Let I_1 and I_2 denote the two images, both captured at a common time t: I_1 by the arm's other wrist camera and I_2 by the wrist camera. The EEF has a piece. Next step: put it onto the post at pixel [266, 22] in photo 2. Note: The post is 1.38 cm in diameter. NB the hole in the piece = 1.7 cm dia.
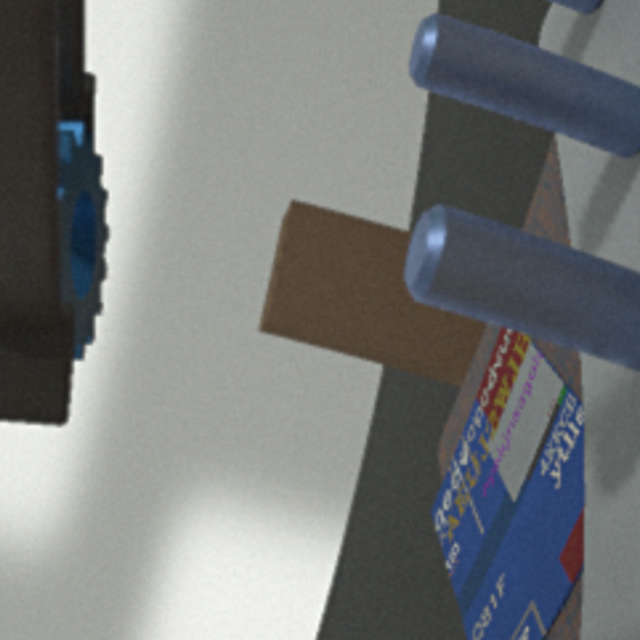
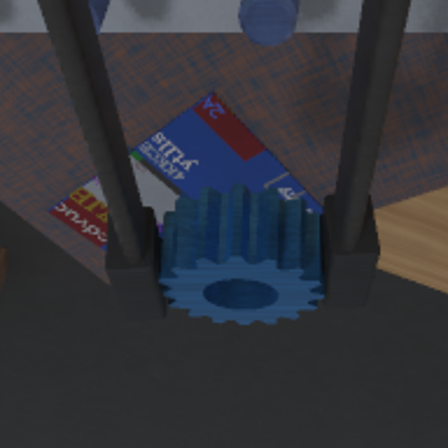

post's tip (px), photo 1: x=417, y=249
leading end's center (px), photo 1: x=84, y=243
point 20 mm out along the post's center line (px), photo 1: x=278, y=211
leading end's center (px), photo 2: x=243, y=231
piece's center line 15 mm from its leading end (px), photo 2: x=240, y=291
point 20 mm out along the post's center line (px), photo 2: x=256, y=81
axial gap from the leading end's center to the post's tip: 47 mm
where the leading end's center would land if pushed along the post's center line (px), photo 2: x=267, y=90
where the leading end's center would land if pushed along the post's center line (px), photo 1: x=379, y=317
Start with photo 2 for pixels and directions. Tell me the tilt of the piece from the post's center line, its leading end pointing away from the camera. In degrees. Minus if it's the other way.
-10
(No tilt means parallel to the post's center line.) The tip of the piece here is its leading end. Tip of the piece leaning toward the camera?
Yes
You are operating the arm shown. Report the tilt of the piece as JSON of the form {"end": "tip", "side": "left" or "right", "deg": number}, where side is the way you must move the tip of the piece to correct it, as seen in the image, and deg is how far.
{"end": "tip", "side": "right", "deg": 6}
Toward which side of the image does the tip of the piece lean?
Left
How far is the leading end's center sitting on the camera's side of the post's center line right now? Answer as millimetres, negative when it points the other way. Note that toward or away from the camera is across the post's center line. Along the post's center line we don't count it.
-17
